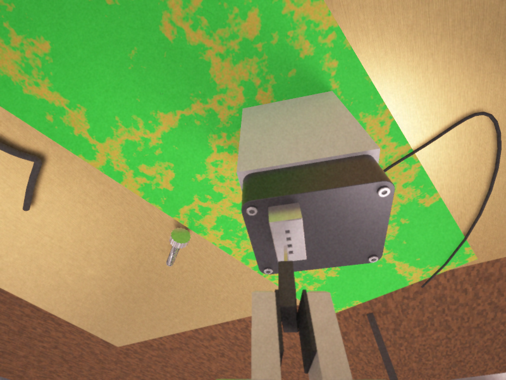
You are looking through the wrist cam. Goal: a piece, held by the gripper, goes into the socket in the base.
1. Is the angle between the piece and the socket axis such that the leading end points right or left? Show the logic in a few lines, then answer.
Leading end at (286, 257)
20 mm back along its center line: (288, 296)
If it were straight, that would be at (291, 296)
The difference has a component of 3.7 px left
At about 2.41 px/mm, that's 3.7 / 2.41 = 1.5 mm
Its back end leans asin(1.5 / 20) = 4° that way, so its leading end points right
Final answer: right

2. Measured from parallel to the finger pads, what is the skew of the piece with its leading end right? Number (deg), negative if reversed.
+4

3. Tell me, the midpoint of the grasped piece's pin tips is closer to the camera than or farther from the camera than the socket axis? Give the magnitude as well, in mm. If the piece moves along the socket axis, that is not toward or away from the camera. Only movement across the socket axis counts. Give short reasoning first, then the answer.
Leading end at (286, 257), socket at (289, 242)
Gap along the axis ≈ 5.3 mm
Pushed straight in, it lands at (285, 248)
Its miss has a component of 5.2 px farther from the camera
Scale that way ≈ 1.33 px/mm
Offset = 5.2 / 1.33 = 3.9 mm
Final answer: 3.9 mm farther

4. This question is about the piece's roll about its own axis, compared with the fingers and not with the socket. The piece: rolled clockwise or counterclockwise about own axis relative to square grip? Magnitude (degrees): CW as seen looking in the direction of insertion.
10 degrees counterclockwise

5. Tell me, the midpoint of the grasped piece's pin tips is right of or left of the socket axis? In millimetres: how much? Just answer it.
2.0 mm left
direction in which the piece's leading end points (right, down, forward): [0.08, -0.61, 0.79]
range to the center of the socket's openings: 12.5 cm
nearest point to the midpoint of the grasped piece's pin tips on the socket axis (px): (290, 251)
